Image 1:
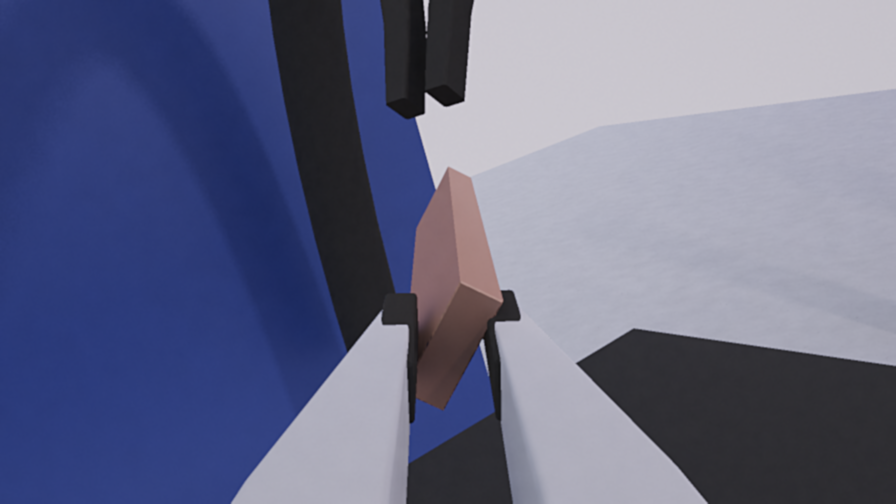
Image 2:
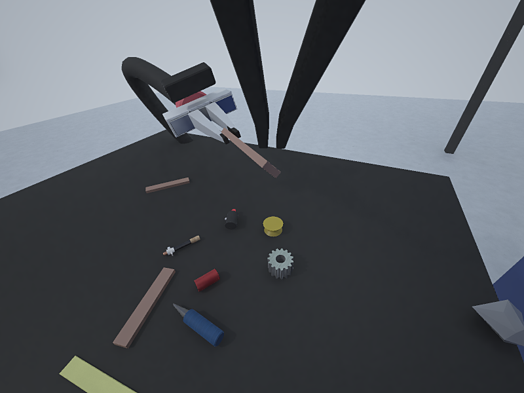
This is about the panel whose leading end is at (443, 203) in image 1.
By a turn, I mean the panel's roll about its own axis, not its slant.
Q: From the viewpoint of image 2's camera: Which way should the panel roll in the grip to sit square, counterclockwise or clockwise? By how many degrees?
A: clockwise, 28°
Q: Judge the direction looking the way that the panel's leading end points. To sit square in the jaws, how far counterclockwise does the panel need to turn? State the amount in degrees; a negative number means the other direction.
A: 28
